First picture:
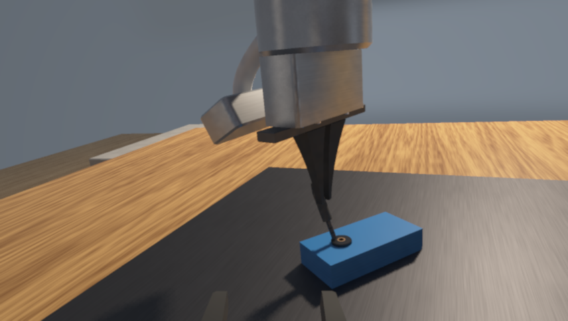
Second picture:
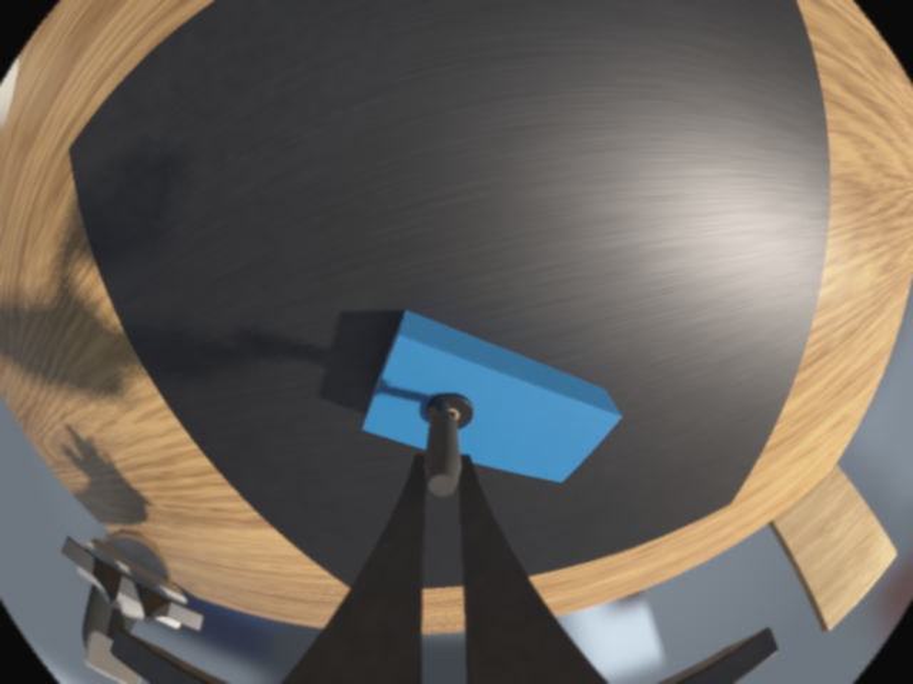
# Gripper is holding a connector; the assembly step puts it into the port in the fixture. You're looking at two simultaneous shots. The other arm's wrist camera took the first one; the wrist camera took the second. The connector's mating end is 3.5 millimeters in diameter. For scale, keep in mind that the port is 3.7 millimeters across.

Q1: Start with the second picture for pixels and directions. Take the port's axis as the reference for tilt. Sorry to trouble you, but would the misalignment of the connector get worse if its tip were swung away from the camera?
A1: Yes
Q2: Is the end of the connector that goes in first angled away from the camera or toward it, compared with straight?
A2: away
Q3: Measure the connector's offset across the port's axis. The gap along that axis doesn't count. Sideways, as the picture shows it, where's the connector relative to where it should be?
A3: Too far left
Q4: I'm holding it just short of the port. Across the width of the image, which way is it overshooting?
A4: To the left.
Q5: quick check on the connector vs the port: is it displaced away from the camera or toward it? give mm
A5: toward the camera, 4.3 mm
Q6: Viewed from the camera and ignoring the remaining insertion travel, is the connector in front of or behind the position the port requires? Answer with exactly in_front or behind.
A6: in_front
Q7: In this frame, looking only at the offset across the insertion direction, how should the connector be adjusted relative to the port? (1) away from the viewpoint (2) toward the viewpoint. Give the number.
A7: 1
